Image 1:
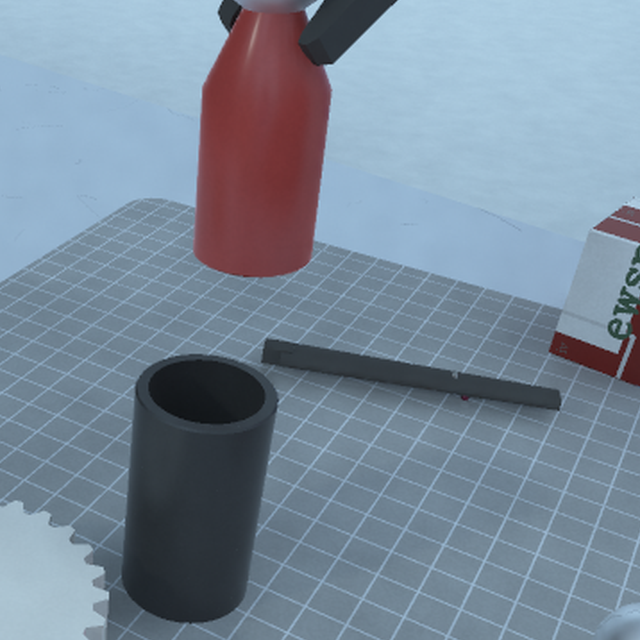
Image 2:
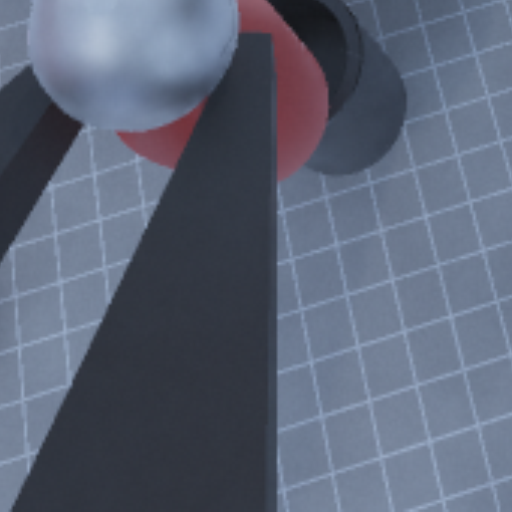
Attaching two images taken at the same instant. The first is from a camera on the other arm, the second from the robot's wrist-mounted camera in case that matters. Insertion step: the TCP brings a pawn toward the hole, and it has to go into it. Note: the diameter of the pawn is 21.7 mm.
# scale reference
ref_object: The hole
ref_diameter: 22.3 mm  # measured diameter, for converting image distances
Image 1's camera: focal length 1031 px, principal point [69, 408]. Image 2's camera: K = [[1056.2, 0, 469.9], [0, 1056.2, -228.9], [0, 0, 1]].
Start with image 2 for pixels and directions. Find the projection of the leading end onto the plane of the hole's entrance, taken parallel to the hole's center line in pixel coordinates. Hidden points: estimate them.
[294, 132]
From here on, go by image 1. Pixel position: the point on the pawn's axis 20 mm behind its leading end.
[261, 148]
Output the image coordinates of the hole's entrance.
[206, 390]
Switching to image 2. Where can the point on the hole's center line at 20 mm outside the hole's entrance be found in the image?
[247, 31]
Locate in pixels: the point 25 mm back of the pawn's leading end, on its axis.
[207, 76]
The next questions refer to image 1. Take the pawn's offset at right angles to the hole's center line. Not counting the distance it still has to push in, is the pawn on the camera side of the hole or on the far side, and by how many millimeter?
On the far side, 11.0 mm.
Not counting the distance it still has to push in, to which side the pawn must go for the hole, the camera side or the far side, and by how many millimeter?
To the camera side, 11.0 mm.
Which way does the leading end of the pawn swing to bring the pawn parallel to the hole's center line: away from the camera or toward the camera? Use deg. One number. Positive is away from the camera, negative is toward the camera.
3
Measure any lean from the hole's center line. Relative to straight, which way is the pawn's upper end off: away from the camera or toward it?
Its upper end is off away from the camera.
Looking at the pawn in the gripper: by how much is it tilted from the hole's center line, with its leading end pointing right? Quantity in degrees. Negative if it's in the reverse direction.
3
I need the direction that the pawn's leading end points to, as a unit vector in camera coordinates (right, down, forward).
[0.01, 0.85, 0.52]
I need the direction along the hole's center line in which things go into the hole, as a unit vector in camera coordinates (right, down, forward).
[-0.03, 0.82, 0.57]
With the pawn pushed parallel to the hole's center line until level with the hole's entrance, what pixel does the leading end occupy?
[236, 363]
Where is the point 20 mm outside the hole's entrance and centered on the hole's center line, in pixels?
[217, 297]
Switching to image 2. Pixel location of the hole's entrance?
[281, 58]
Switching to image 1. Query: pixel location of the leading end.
[251, 254]
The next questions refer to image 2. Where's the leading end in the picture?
[252, 108]
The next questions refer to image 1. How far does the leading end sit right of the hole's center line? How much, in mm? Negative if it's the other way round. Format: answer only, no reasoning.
5.1
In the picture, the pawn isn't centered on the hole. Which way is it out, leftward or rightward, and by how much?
Rightward, 5.1 mm
